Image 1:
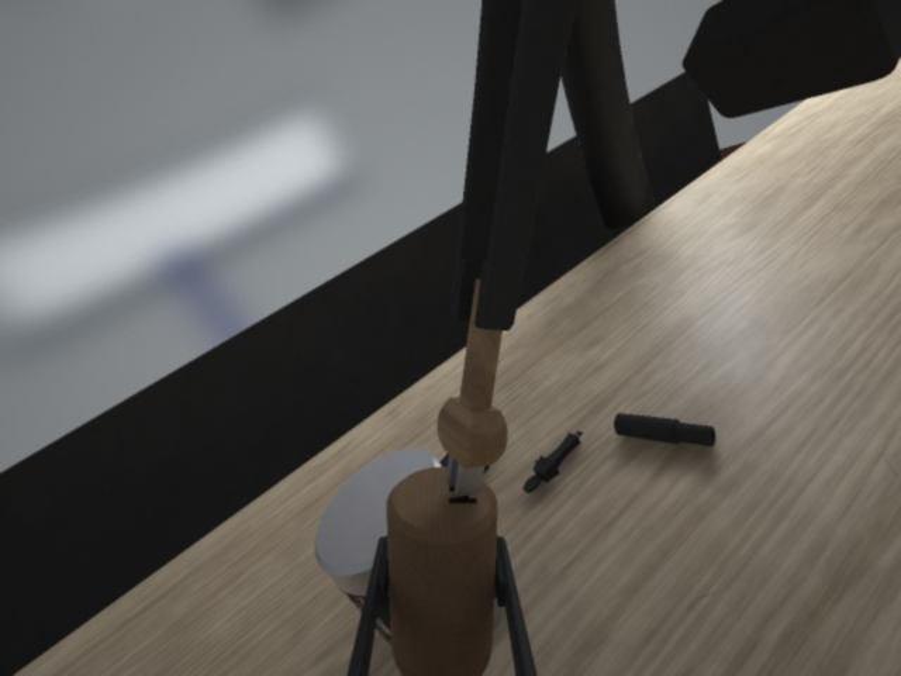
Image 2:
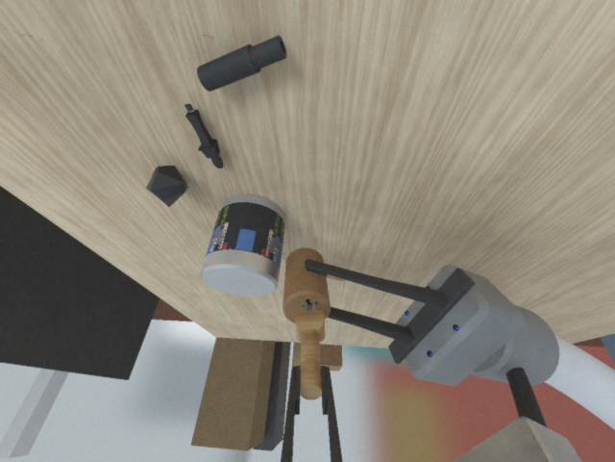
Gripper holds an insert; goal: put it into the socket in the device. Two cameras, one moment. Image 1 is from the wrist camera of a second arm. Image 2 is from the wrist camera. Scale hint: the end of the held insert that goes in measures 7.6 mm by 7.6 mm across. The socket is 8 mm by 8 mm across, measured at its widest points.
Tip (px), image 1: [462, 488]
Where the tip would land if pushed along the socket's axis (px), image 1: [462, 494]
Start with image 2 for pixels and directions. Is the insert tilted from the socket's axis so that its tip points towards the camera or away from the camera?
Away
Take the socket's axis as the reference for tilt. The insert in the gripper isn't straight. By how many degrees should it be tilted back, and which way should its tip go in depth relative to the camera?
9°, tip toward the camera
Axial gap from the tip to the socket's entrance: 2 mm
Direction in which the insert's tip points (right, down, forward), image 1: [-0.13, 0.98, 0.14]
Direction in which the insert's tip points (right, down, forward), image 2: [0.02, -0.32, 0.95]
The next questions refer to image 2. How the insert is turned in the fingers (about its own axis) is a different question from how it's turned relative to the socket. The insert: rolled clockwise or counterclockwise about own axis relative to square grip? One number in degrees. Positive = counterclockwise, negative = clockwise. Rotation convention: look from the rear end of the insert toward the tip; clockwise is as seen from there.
2
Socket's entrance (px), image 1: [462, 494]
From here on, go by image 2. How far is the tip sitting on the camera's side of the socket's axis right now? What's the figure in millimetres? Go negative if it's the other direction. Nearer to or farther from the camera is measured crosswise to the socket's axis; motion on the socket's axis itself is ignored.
0
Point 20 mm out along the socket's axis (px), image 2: [311, 329]
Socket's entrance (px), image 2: [310, 304]
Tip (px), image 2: [310, 306]
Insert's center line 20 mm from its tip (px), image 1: [472, 423]
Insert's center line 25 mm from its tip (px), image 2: [310, 333]
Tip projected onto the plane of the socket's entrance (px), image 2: [309, 304]
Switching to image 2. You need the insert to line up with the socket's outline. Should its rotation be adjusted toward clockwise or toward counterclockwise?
It should be adjusted toward clockwise.
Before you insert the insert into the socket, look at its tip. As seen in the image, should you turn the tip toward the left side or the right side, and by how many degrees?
The left side, 2 degrees
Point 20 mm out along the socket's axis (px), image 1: [463, 433]
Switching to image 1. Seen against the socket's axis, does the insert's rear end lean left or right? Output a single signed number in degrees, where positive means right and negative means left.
7
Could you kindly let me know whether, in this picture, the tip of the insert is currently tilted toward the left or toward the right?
The tip is tilted toward the left.
